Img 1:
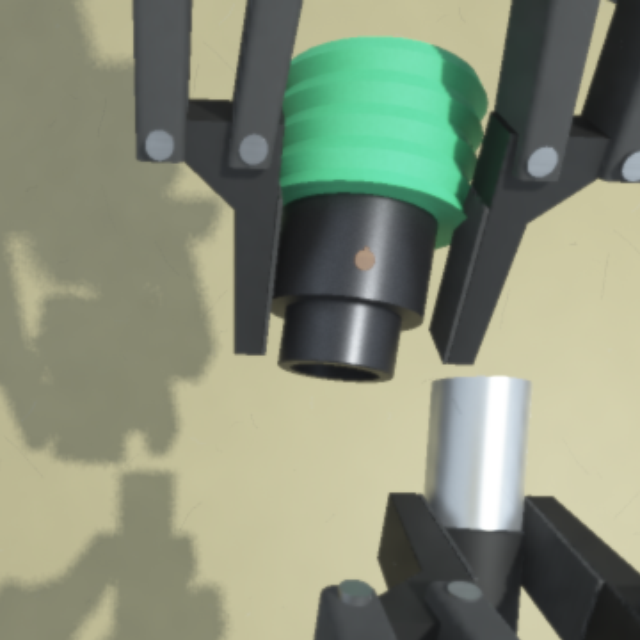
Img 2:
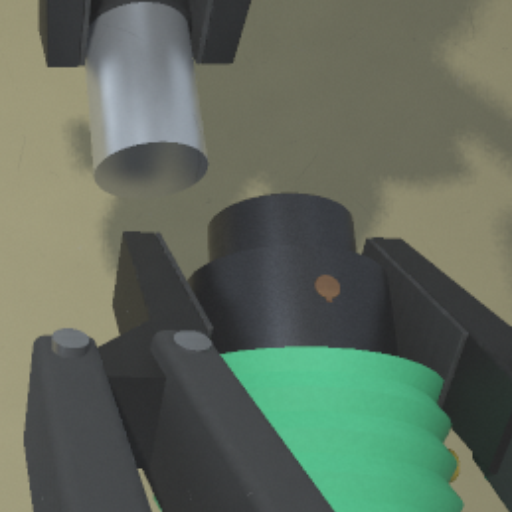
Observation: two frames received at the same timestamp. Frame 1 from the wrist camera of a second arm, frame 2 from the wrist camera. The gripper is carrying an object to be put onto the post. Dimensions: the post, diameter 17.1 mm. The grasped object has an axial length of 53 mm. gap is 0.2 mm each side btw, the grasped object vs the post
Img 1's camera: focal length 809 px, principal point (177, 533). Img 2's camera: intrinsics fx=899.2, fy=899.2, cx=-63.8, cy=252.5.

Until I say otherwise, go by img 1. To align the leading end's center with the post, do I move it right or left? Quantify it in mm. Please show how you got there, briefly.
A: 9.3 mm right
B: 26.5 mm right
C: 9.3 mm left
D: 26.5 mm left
Leading end at (334, 372), post at (480, 383)
Gap along the axis ≈ 2.4 mm
Pushed straight on, it lands at (333, 384)
Its miss has a component of 146.7 px left
Scale that way ≈ 5.54 px/mm
Offset = 146.7 / 5.54 = 26.5 mm
=> B

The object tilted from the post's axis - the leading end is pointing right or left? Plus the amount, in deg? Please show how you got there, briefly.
Leading end at (334, 372)
50 mm back along its center line: (374, 110)
If it were straight, that would be at (350, 108)
The difference has a component of 23.3 px right
At about 5.37 px/mm, that's 23.3 / 5.37 = 4.3 mm
Its back end leans asin(4.3 / 50) = 5° that way, so its leading end points left
=> left, 5°

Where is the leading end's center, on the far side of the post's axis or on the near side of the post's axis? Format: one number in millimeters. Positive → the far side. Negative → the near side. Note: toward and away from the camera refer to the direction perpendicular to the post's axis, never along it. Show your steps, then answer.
Img 1: leading end at (334, 372), post at (480, 383)
Img 2: leading end at (278, 226), post at (150, 171)
Let g be the gap along the axis, d the offset away from img 1's camera, and s the offset to the right in img 1
s ≈ -26.5 mm
In img 1 it looks 1.9 mm out along the axis: 0.99 g - 0.13 d - 0.01 s = 1.9
In img 2 it looks 11.5 mm out along the axis: 0.87 g + 0.42 d - 0.26 s = 11.5
Solving: g = 2.4 mm, d = 5.9 mm
=> +5.9
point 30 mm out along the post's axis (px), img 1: (493, 212)
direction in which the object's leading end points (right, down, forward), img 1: [-0.14, 0.99, 0.06]
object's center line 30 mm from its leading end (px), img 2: (292, 401)
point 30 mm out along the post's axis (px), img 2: (171, 358)
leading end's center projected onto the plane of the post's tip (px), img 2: (276, 213)
